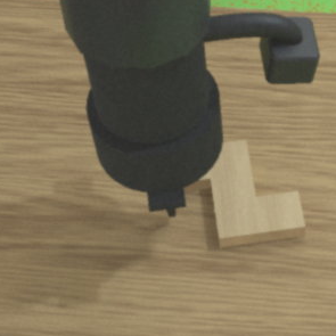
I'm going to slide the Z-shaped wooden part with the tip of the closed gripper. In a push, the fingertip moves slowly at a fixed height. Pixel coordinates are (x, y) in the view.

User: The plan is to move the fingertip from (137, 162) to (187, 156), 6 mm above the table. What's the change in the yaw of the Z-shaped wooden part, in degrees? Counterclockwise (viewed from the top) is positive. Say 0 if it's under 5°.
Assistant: -9
